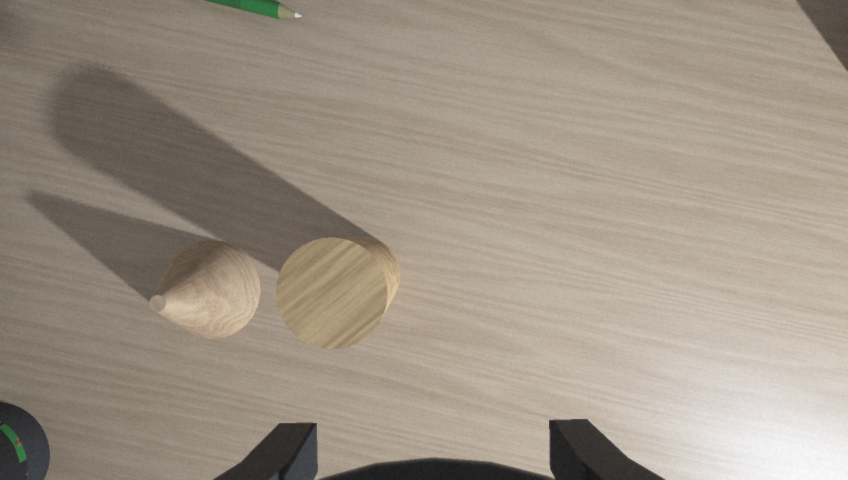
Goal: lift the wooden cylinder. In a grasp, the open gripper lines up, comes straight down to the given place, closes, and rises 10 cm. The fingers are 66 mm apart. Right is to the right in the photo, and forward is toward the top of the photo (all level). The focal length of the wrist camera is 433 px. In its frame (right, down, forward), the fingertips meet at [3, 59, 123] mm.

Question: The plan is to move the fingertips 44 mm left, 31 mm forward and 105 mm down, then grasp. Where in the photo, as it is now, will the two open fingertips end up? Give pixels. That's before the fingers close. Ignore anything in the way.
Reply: [286, 290] and [411, 288]

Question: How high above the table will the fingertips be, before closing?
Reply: 34 mm

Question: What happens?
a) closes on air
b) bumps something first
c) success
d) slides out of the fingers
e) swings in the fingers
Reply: c
